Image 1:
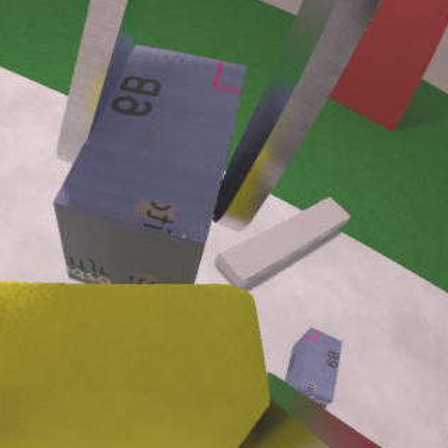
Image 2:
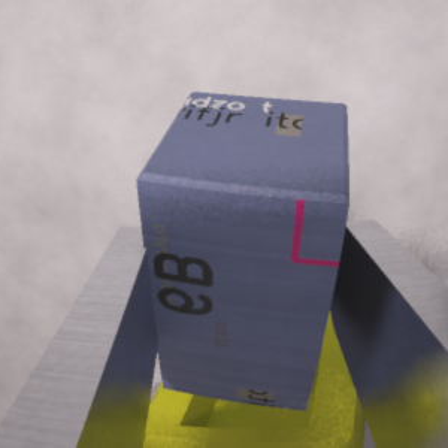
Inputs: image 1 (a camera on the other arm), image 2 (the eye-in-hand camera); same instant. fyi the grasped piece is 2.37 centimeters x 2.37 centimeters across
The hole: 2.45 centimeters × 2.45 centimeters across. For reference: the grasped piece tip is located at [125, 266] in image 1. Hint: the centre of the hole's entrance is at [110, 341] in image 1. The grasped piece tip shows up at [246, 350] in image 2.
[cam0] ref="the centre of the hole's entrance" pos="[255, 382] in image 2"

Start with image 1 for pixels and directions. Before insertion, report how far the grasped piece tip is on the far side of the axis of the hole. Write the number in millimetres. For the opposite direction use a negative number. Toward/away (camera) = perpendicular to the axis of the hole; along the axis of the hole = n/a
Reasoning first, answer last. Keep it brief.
Image 1: tip at [125, 266], hole at [110, 341]
Image 2: tip at [246, 350], hole at [255, 382]
Let g be the gap along the axis, d the offset away from image 1's camera, and s the offset to the right in image 1
s ≈ 1.9 mm
In image 1 it looks 12.6 mm out along the axis: 0.87 g - 0.49 d + 0.01 s = 12.6
In image 2 it looks 6.4 mm out along the axis: 0.72 g + 0.64 d - 0.28 s = 6.4
Solving: g = 12.6 mm, d = -3.3 mm
Final answer: -3.3
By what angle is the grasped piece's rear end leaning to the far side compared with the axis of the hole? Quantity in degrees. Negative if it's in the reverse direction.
-9
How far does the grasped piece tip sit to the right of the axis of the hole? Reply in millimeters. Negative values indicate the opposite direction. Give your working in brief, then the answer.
Tip at [125, 266], hole at [110, 341]
Gap along the axis ≈ 12.6 mm
Pushed straight in, it lands at [123, 331]
Its miss has a component of 12.3 px right
Scale that way ≈ 6.54 px/mm
Offset = 12.3 / 6.54 = 1.9 mm
Final answer: +1.9
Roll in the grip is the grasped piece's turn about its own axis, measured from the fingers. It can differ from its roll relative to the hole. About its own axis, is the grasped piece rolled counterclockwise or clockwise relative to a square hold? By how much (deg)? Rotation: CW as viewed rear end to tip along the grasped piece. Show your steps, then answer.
Across its tip, its midline runs from [63, 248] to [189, 284]
Square in the fingers, that would run from [63, 240] to [186, 290]
So it's rolled about 13° clockwise
Final answer: clockwise, 13 deg
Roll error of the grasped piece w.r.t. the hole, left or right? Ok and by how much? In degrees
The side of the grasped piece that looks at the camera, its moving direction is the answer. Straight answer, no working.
right, 2 deg
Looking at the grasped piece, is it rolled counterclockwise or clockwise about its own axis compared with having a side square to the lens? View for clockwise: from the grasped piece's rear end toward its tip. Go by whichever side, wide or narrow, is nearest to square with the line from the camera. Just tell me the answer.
clockwise
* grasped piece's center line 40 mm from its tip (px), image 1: [181, 111]
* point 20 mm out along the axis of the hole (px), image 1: [114, 245]
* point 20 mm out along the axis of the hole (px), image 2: [229, 309]
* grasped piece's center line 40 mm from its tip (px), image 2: [254, 171]
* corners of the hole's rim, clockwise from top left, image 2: [214, 345], [323, 338], [308, 428], [179, 425]
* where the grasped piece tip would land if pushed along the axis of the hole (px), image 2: [261, 394]
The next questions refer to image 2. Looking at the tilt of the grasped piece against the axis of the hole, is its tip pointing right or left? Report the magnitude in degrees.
left, 12 deg
